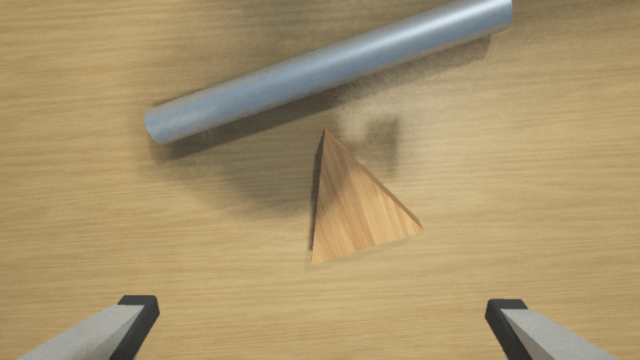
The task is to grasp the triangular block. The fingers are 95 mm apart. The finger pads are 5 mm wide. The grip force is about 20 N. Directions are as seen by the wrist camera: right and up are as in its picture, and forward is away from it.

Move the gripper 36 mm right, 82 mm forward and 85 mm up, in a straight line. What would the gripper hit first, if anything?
The solid steel rod

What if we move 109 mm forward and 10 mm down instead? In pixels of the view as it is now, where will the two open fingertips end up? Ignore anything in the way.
[241, 256] and [400, 258]

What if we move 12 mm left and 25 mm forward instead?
[158, 280] and [421, 283]
